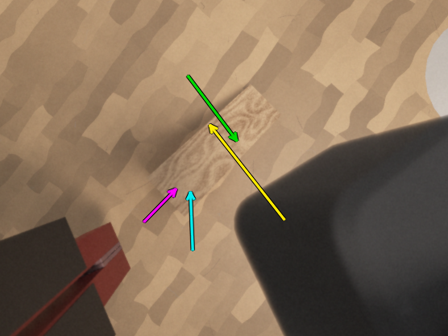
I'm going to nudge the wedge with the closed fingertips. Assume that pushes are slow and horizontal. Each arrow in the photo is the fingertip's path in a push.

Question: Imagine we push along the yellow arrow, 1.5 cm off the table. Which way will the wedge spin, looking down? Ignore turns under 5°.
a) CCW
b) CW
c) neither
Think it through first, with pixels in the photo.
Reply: The push goes from (284, 219) to (210, 125).
In the photo, it goes mostly up.
The center of mass is at (206, 158).
The push's line passes right of the center of mass.
Pushing up, right of the center of mass, turns it counterclockwise.
Answer: a
